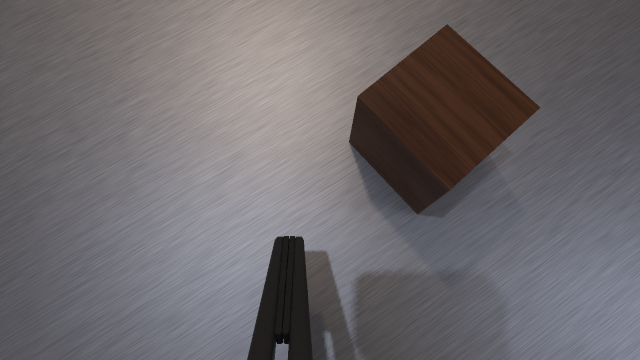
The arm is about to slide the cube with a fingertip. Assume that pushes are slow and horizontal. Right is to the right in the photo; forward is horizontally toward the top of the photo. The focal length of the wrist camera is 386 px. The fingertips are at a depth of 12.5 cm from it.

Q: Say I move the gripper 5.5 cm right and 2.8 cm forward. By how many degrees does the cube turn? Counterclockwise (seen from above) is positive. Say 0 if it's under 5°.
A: 23
